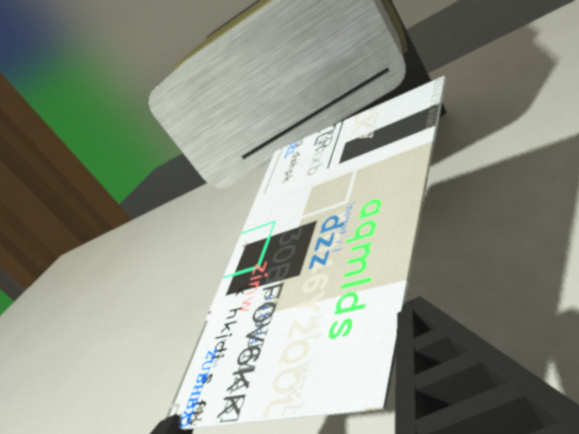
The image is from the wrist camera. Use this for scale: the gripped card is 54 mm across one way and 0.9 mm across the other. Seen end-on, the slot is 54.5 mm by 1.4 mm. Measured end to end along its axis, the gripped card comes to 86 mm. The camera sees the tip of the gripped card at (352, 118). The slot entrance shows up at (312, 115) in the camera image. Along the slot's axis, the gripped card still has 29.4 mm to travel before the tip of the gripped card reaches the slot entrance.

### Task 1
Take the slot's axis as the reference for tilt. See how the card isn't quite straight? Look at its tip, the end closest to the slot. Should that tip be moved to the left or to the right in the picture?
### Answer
Left
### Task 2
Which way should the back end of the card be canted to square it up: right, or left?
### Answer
It should be canted right.
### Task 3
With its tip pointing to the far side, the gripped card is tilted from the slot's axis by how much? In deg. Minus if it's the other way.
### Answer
-22
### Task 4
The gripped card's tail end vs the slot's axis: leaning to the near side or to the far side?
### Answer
far side
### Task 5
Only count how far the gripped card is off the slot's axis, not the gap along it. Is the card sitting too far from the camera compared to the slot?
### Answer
No
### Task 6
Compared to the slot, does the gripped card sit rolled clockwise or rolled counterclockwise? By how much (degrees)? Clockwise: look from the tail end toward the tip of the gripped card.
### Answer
1° counterclockwise
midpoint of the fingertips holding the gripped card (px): (286, 372)
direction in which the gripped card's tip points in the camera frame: [0.19, -0.81, 0.55]
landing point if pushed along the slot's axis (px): (354, 87)
